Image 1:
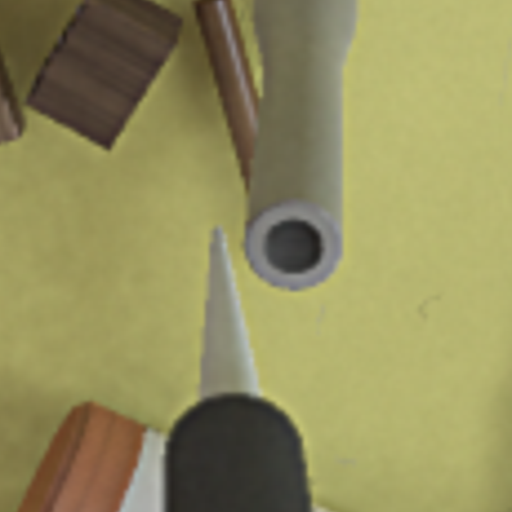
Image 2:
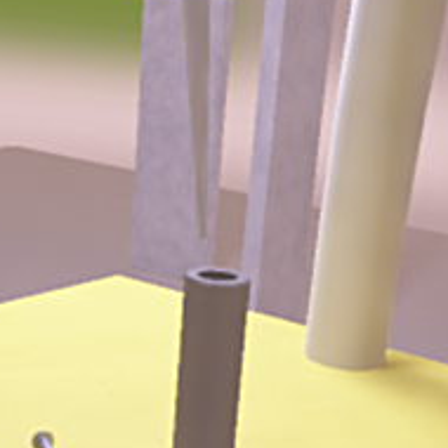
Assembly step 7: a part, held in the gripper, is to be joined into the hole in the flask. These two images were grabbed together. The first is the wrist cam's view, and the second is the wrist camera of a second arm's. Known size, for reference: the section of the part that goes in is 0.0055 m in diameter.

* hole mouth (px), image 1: (293, 246)
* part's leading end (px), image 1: (217, 232)
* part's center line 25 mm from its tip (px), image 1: (223, 321)
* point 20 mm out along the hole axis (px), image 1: (288, 332)
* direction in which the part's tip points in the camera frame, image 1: [0.00, -0.47, 0.88]
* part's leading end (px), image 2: (202, 238)
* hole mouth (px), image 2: (217, 275)
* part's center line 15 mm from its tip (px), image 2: (199, 122)
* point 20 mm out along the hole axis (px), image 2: (229, 133)
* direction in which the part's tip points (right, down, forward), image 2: [0.00, 0.95, 0.30]
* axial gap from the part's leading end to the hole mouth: 6.9 mm
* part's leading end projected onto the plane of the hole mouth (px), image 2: (198, 288)
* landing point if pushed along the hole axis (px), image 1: (220, 205)
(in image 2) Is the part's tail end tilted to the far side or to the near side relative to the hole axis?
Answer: far side
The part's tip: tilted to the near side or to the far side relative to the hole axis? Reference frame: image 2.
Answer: near side
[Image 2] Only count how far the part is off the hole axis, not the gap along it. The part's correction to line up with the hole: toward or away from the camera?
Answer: Away
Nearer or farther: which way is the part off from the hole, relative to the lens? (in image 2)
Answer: Nearer
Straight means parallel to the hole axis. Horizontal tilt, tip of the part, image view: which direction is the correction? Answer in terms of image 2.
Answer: Left
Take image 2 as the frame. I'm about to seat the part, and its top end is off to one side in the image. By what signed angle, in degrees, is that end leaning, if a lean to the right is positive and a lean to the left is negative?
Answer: -6°
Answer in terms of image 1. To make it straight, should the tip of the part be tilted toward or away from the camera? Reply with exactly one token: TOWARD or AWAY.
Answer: TOWARD
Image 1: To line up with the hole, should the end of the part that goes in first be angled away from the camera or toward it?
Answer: toward
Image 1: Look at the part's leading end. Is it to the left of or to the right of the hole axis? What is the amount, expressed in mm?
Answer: 7.4 mm left
